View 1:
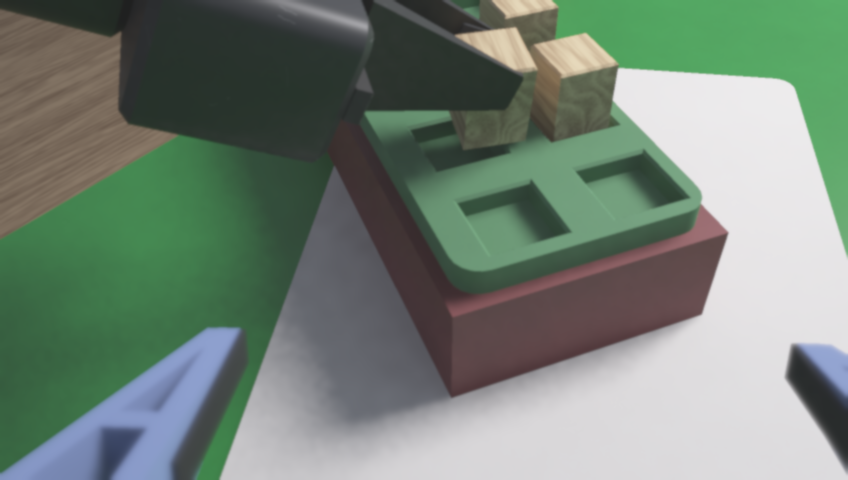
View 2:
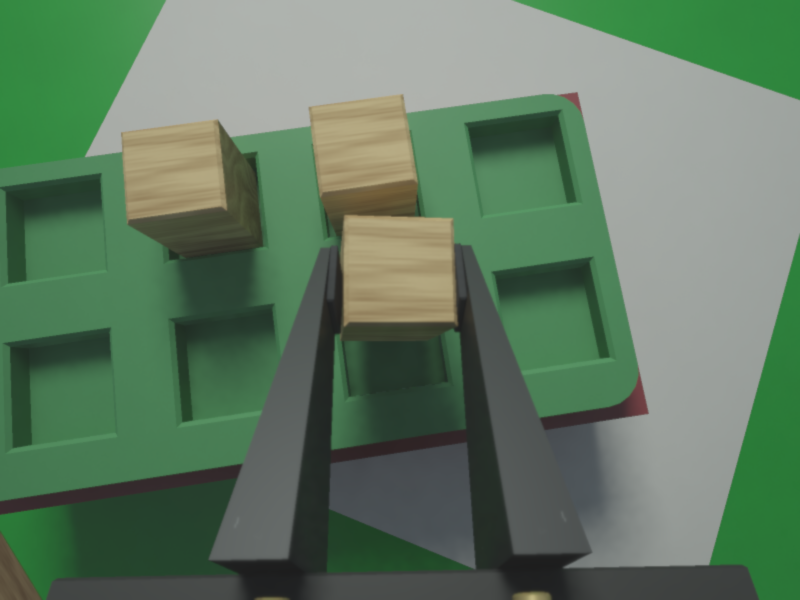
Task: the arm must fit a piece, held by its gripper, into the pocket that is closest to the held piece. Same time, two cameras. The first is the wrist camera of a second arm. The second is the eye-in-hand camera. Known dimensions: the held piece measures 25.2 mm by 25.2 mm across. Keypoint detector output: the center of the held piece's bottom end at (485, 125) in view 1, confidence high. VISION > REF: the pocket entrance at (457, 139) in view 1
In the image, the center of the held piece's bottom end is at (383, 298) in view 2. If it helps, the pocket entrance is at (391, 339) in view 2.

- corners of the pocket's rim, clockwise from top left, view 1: (409, 127), (476, 111), (507, 152), (437, 170)
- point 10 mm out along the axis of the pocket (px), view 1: (458, 118)
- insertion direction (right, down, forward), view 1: [0.01, 0.72, 0.69]
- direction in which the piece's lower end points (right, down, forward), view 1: [-0.03, 0.63, 0.78]
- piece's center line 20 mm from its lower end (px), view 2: (391, 284)
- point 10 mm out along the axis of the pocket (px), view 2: (390, 336)
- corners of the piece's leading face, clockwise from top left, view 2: (343, 259), (421, 260), (423, 337), (343, 338)
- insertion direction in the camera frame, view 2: [0.00, 0.16, 0.99]
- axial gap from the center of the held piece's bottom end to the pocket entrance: 3 mm
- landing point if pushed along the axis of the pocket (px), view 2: (383, 300)
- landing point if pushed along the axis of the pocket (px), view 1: (484, 131)
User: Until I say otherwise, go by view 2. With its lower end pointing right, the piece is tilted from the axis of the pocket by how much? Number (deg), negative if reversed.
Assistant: -8
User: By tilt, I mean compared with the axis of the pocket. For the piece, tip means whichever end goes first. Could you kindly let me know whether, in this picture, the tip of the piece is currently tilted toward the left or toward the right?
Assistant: The tip is tilted toward the left.
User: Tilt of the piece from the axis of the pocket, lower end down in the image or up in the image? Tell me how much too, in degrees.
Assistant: 1° down
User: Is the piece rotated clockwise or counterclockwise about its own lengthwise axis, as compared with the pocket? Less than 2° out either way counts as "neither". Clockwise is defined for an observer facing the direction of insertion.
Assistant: clockwise
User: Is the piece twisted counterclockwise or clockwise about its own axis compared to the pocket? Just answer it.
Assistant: clockwise
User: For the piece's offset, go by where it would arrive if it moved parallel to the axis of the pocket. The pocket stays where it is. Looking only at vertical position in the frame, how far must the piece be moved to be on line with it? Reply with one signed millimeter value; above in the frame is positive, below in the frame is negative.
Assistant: -12 mm
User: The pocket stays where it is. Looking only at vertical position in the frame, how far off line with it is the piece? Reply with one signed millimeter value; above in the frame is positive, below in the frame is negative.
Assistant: +12 mm
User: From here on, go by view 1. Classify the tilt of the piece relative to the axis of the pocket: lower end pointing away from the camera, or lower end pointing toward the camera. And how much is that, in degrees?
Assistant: 7° away
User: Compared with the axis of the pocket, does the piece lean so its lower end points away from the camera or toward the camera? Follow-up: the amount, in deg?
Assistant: 7° away
